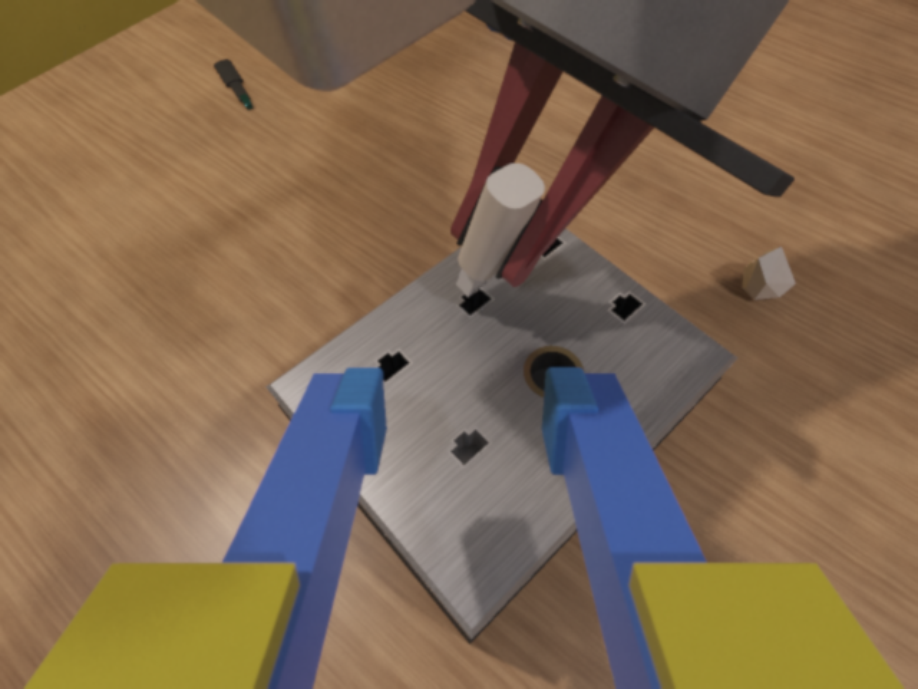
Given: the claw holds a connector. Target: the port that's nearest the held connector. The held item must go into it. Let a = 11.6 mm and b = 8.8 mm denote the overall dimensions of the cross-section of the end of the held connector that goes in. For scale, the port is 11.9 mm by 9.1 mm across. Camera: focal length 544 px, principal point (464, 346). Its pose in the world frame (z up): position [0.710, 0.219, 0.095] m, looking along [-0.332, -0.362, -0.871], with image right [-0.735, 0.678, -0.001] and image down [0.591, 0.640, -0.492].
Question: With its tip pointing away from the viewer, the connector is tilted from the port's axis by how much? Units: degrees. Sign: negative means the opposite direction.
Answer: 2.9

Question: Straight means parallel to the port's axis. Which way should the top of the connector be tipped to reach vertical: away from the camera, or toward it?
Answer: away

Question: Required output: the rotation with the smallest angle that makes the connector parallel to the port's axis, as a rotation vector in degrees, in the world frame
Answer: [11, 7, 0]

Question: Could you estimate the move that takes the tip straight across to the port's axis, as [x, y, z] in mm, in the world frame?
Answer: [0.1, 1.7, 0.0]

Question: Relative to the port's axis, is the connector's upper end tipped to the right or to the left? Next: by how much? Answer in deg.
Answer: right, 12.9°

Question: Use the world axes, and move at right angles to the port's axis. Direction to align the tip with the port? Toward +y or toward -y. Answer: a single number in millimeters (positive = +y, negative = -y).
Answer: 2

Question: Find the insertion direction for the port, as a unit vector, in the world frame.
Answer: [0.00, 0.00, -1.00]

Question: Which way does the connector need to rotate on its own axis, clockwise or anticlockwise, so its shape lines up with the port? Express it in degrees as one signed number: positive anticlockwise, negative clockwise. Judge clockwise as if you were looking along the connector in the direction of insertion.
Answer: 0.0

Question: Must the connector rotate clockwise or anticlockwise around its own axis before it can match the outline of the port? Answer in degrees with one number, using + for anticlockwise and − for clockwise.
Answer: 0.0

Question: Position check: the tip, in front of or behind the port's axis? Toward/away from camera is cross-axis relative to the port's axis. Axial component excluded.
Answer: behind

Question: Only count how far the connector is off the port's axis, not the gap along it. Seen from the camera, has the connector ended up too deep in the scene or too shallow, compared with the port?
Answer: Too deep

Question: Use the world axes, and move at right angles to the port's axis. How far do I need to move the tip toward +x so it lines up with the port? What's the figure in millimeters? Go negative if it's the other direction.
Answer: 0

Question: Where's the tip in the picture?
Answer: (472, 283)

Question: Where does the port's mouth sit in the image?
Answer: (475, 302)

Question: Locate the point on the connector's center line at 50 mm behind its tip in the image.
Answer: (511, 194)

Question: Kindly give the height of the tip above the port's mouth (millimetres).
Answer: 11 mm

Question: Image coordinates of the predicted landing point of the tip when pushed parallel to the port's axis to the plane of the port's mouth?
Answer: (472, 299)

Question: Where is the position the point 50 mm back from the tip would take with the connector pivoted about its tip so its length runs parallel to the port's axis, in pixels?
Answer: (474, 184)
